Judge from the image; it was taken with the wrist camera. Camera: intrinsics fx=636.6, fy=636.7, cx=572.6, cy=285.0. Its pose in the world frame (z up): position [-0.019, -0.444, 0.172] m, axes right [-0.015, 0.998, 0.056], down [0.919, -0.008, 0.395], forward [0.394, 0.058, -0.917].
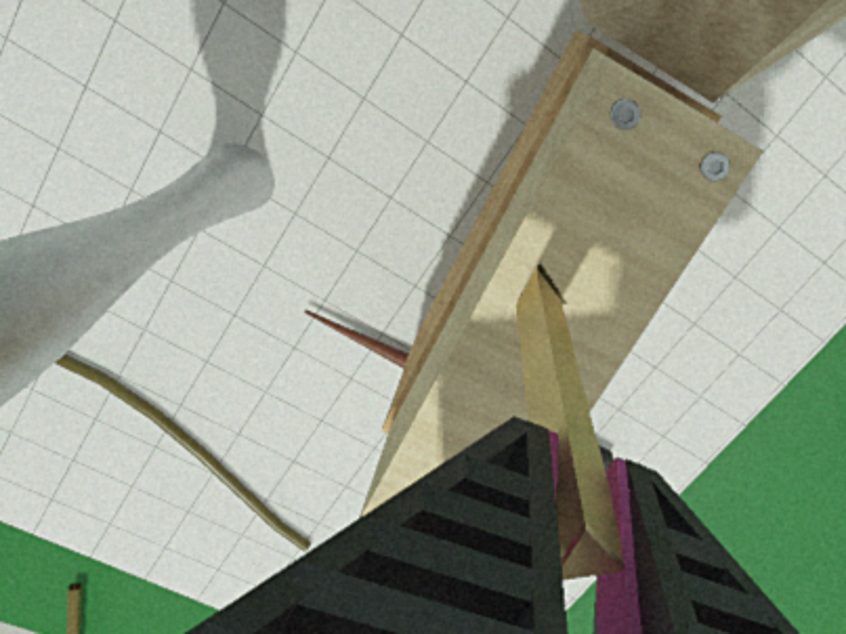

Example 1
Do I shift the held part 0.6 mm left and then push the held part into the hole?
No. That move goes the wrong way. Swing the held part's back end 4 deg left, pivoting on its tip. Twist it 3 deg clockwise, as seen from its back end. Shift the held part 0.6 mm right. Then guide it straight in.

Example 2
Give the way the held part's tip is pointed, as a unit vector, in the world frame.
[-0.03, -0.07, -1.00]

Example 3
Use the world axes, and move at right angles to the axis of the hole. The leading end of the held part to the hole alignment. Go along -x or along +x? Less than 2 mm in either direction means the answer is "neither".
neither

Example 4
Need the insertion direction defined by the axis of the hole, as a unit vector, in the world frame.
[0.00, 0.00, -1.00]

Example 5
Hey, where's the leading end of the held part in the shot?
[537, 290]

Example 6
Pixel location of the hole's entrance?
[541, 291]

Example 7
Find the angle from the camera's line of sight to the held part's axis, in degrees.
26

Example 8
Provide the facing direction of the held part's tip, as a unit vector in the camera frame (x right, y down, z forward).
[-0.13, -0.42, 0.90]

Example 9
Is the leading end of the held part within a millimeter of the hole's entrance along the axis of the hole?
yes

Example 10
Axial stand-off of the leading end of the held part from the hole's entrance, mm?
0.4 mm

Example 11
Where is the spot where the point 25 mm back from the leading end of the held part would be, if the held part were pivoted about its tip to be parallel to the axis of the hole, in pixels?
[538, 370]

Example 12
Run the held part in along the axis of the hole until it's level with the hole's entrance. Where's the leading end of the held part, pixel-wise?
[537, 289]

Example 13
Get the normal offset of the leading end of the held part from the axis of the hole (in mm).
0.7
